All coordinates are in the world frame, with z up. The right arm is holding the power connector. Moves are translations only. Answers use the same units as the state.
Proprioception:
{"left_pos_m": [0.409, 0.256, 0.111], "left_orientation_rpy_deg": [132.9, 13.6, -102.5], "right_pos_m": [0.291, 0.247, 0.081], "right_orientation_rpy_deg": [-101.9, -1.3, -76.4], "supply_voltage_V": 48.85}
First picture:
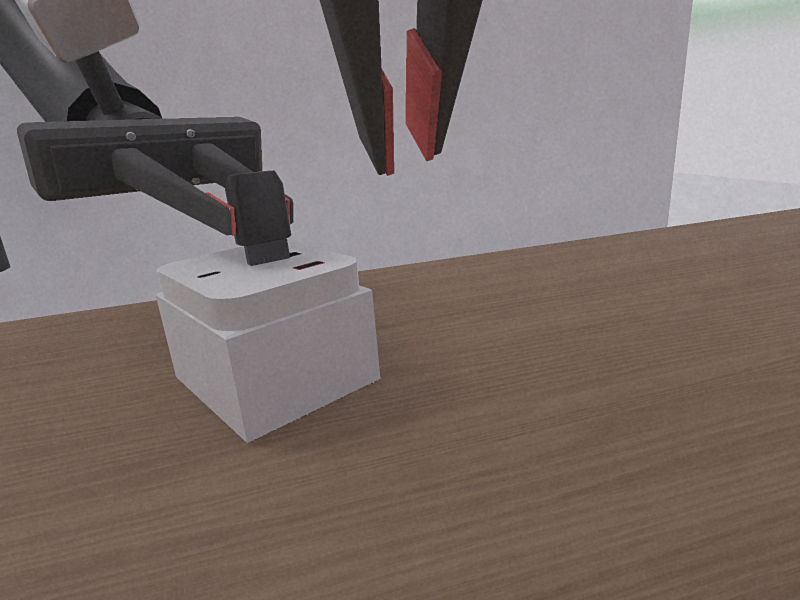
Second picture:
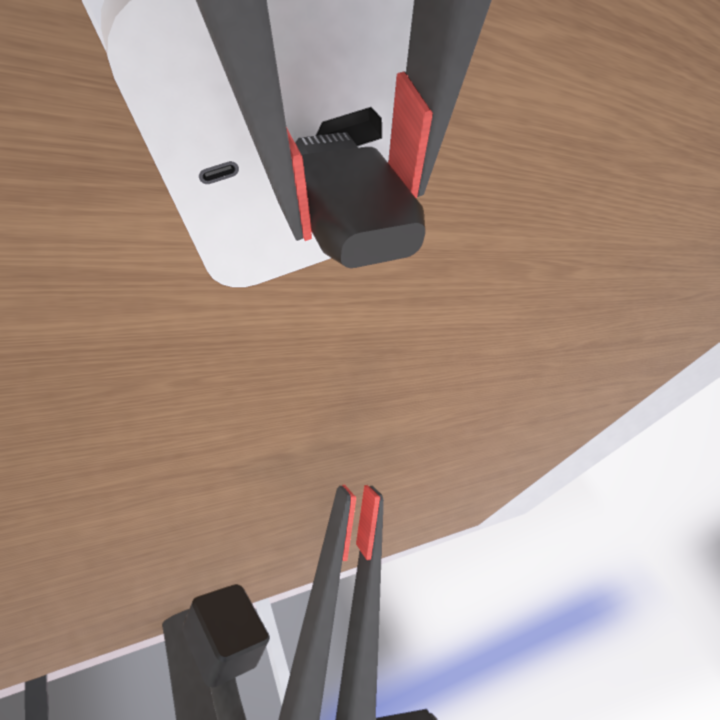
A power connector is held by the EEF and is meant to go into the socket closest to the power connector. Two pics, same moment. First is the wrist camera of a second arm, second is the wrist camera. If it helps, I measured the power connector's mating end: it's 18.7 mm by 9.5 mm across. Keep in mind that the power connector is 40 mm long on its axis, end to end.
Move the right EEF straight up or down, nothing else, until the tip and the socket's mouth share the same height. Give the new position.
[0.291, 0.247, 0.081]
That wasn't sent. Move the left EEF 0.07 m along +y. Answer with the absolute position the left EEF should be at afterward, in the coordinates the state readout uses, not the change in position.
[0.409, 0.326, 0.111]
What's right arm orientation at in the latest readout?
[-101.9, -1.3, -76.4]
